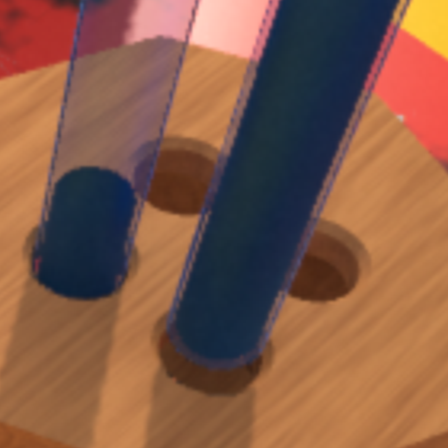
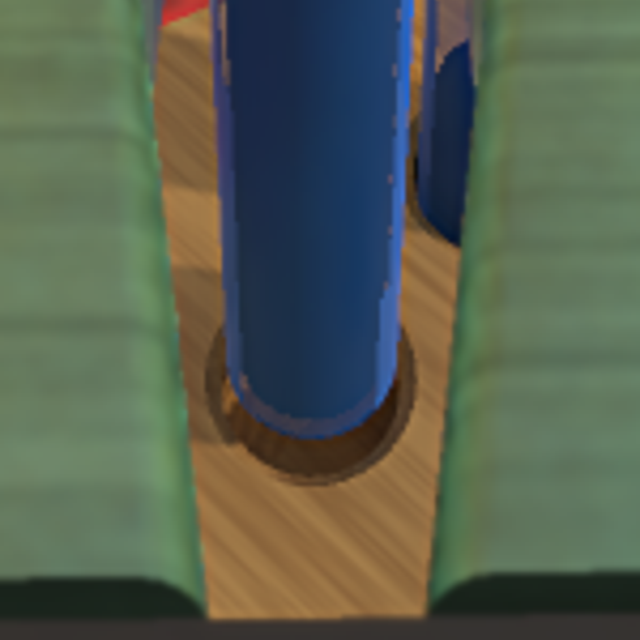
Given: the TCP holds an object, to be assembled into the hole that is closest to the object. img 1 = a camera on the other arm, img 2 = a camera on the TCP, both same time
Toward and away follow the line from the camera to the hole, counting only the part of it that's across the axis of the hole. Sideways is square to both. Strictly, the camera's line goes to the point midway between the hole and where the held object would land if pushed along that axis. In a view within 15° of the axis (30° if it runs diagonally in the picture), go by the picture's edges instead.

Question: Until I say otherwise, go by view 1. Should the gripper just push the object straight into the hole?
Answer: Yes. It's lined up and straight, so slide it straight in.
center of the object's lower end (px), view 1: (214, 335)
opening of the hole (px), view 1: (212, 347)
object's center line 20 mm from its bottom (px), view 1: (256, 221)
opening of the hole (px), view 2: (311, 376)
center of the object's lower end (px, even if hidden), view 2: (311, 358)
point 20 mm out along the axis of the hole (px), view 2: (310, 241)
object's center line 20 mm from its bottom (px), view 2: (311, 220)
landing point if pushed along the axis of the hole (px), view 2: (311, 372)
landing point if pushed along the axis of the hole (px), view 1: (209, 346)
